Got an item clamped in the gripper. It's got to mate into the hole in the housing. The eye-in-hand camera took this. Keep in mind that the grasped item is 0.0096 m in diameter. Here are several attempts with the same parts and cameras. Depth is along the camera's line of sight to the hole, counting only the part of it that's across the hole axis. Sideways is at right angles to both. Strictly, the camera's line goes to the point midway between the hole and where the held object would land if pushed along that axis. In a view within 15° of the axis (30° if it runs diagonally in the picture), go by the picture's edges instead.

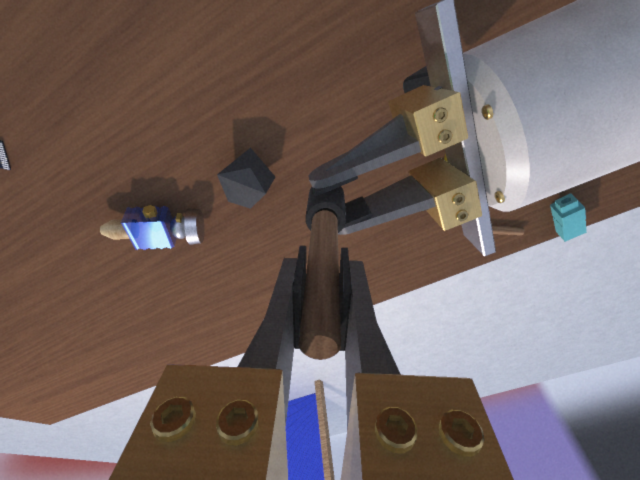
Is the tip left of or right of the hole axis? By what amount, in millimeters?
left, 0.3 mm

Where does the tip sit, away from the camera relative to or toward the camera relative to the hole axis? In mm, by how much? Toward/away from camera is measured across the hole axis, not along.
toward, 3.9 mm

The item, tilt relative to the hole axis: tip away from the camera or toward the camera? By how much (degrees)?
0°

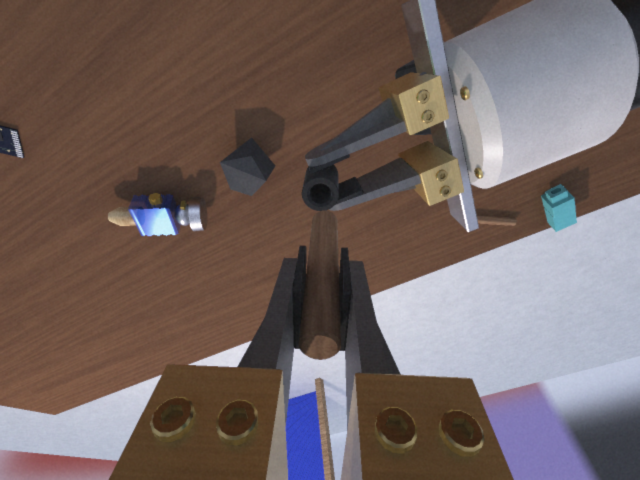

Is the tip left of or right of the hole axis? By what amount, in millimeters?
right, 2.5 mm

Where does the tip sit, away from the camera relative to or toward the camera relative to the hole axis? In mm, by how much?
toward, 0.3 mm

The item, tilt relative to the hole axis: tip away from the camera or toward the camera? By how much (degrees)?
0°

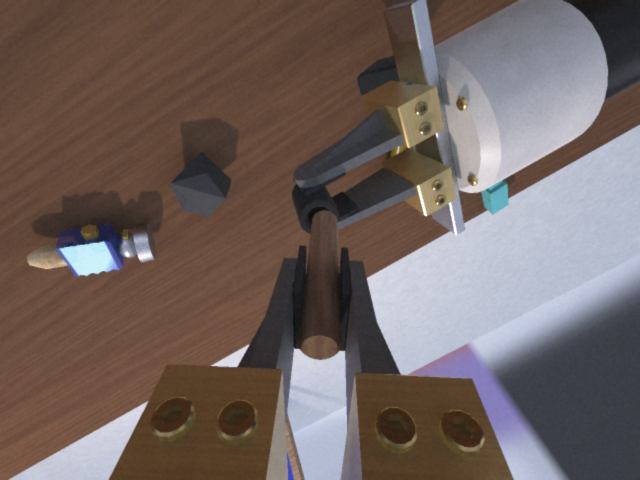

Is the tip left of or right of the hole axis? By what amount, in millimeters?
right, 1.5 mm

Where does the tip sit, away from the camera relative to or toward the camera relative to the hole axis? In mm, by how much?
toward, 3.2 mm

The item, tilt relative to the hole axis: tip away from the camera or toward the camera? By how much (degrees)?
away, 5°

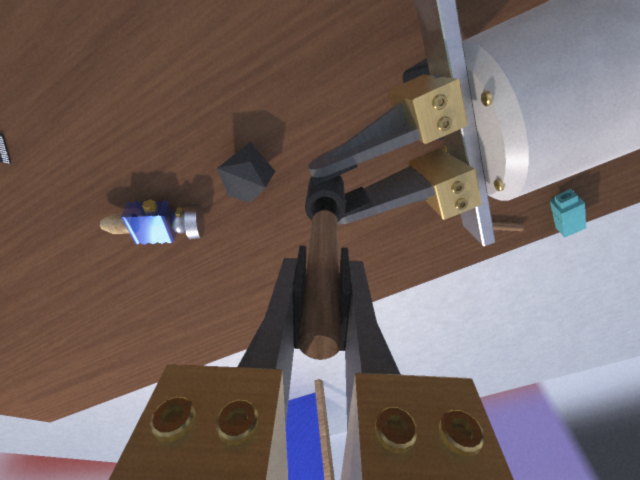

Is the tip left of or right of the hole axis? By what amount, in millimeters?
0.0 mm

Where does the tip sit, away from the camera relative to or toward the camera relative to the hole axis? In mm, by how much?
0.0 mm

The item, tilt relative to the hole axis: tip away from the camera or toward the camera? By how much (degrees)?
0°

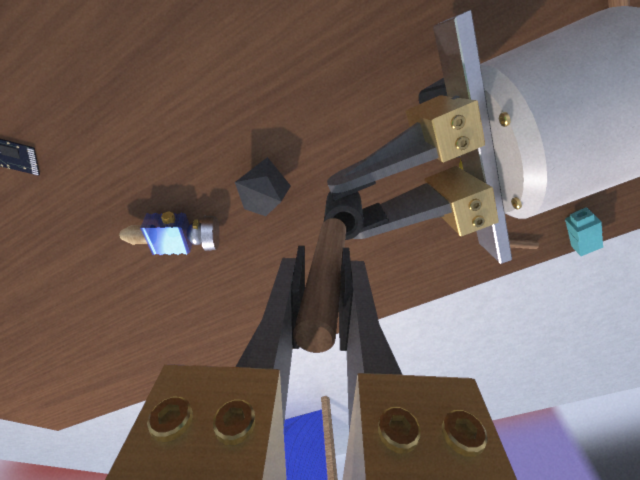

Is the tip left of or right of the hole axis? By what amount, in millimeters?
left, 3.9 mm

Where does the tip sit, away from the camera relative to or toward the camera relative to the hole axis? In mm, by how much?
toward, 2.7 mm

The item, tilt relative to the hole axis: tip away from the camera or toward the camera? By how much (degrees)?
away, 3°

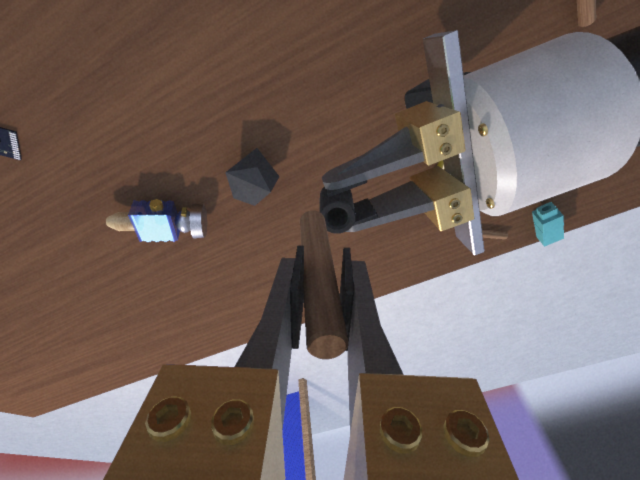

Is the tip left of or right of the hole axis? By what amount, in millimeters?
left, 10.5 mm

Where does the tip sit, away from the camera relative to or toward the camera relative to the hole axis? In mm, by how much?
toward, 10.9 mm

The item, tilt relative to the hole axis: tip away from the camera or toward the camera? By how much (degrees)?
0°

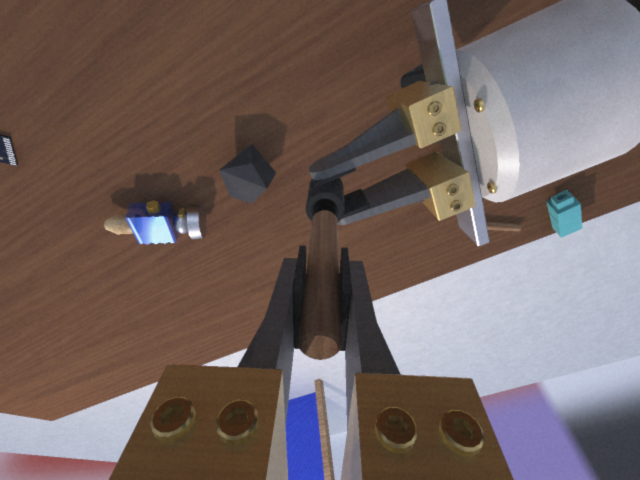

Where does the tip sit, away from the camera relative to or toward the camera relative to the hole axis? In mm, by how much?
toward, 2.9 mm

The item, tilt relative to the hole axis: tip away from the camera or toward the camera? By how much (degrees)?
0°

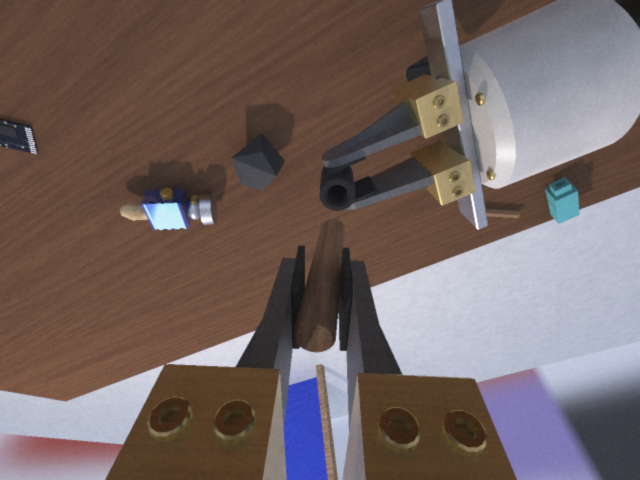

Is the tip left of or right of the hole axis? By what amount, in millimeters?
left, 1.9 mm

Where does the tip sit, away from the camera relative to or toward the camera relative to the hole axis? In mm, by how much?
toward, 0.3 mm

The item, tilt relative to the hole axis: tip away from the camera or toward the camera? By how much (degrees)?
away, 9°
